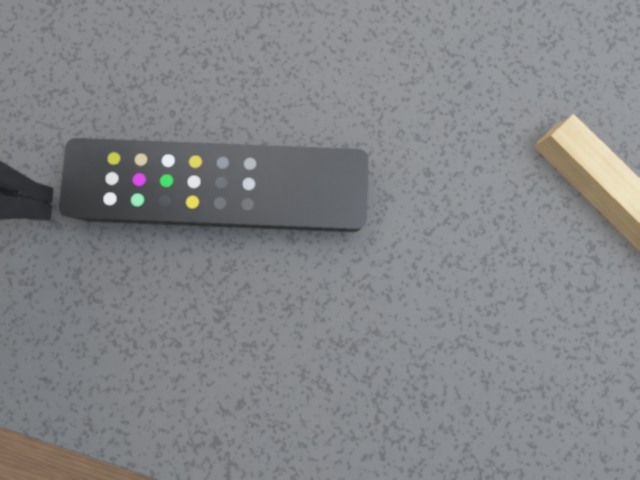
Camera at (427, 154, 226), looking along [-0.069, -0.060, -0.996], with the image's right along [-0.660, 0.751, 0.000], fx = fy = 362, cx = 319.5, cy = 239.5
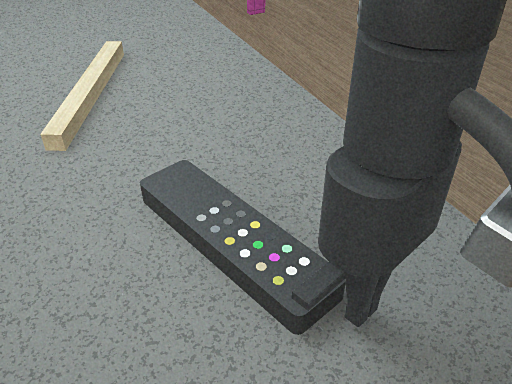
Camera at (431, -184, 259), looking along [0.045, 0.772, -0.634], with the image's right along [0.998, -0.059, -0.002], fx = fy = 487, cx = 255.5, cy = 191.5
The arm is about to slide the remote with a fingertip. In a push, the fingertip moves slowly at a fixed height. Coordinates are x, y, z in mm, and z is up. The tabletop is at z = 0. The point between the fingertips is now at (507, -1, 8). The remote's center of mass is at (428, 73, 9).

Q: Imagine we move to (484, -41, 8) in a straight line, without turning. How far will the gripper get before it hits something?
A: All the way
